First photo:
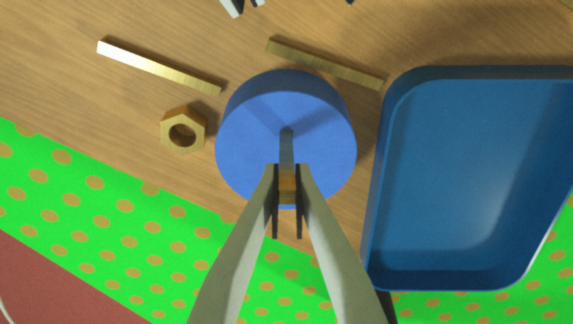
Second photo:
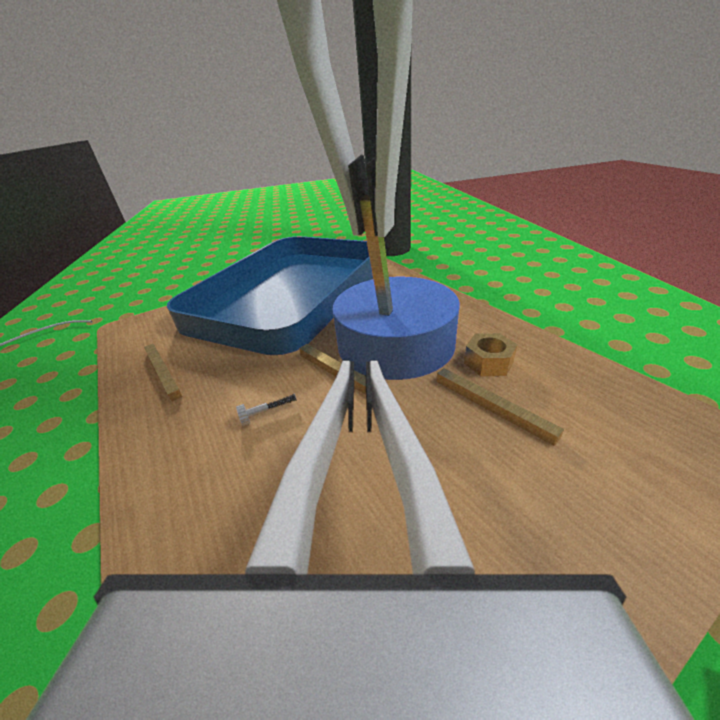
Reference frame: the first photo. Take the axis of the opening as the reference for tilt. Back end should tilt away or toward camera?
away
